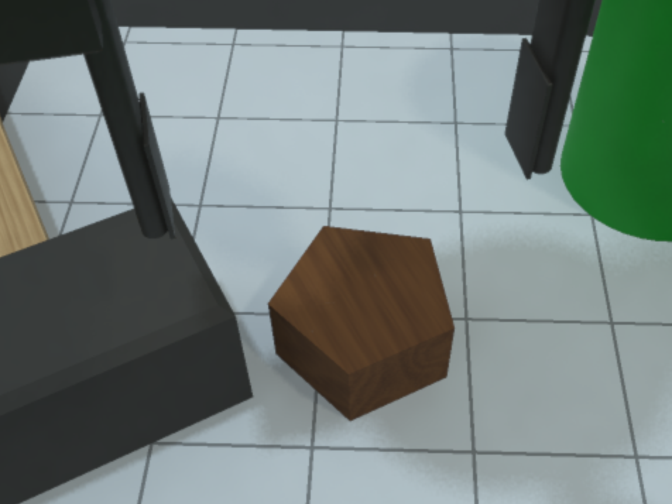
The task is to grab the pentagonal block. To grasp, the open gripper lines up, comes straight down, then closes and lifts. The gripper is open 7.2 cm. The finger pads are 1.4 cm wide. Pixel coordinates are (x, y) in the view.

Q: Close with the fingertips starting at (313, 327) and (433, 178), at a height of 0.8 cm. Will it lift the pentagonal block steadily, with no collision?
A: No.
